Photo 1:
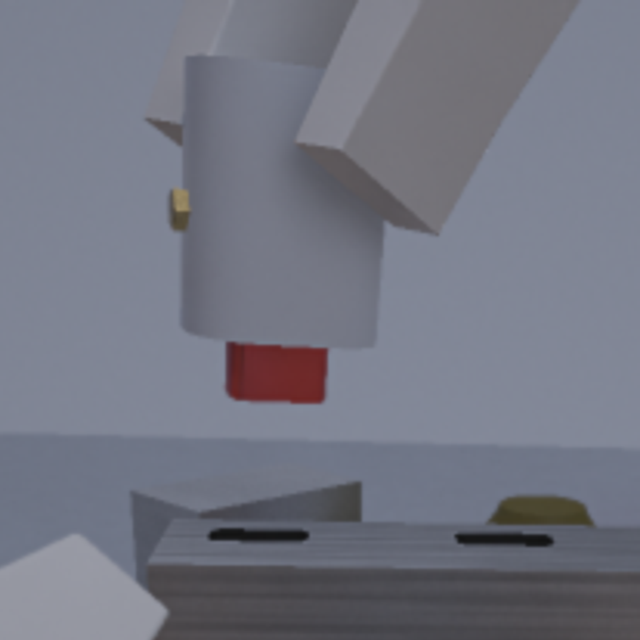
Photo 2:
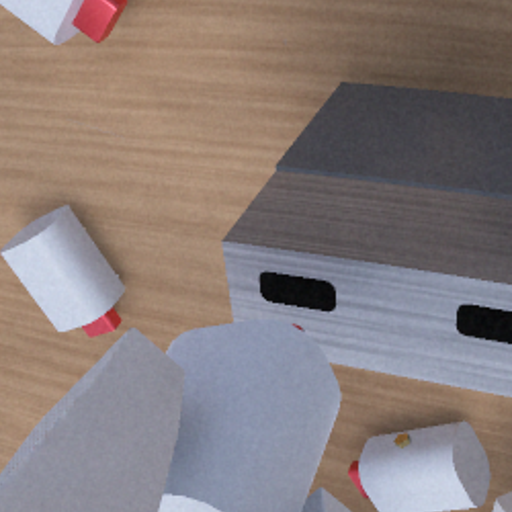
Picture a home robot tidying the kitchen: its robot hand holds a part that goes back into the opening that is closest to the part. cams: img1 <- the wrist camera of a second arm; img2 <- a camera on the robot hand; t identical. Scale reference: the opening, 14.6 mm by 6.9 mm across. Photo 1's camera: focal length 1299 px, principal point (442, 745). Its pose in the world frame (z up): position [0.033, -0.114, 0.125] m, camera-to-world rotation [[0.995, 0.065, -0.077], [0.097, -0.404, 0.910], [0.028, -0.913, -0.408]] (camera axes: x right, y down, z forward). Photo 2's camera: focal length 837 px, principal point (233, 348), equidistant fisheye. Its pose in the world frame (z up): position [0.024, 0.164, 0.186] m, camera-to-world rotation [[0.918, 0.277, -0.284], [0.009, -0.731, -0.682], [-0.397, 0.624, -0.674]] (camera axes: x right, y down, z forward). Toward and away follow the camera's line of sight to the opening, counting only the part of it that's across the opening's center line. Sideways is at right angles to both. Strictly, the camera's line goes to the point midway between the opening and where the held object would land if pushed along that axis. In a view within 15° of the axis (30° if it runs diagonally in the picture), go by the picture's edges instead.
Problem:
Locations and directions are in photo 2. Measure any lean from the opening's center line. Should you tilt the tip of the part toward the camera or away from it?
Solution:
toward
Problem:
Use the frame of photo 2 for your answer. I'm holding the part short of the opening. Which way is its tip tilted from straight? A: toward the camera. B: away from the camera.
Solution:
B
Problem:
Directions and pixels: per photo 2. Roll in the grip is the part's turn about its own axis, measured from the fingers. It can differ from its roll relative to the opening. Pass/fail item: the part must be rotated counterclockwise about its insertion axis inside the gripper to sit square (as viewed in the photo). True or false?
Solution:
True
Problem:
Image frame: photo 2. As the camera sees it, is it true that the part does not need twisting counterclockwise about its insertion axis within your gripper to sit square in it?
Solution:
No
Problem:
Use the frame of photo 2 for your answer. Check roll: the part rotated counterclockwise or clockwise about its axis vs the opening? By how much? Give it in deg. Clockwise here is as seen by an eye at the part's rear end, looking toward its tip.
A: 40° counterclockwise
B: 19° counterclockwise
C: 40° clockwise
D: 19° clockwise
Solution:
B
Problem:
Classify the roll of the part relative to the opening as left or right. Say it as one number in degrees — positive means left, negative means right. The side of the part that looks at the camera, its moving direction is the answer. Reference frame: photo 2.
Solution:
+19
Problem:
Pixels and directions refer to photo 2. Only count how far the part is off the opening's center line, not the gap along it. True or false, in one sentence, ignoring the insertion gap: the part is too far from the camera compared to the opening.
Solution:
False, it is not too far from the camera.
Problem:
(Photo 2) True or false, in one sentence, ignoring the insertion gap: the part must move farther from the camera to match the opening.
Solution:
True, it must move farther from the camera.
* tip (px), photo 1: (275, 398)
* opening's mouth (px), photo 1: (258, 535)
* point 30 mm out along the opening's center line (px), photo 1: (252, 320)
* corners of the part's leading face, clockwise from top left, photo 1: (224, 393), (314, 396), (325, 404), (234, 400)
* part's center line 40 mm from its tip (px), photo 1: (289, 87)
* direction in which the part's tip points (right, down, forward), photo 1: [-0.10, 0.91, 0.40]
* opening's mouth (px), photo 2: (297, 291)
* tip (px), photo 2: (270, 343)
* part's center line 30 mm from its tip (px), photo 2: (202, 482)
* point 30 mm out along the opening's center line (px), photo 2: (230, 404)
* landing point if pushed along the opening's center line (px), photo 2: (309, 276)
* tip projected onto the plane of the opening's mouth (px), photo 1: (278, 528)
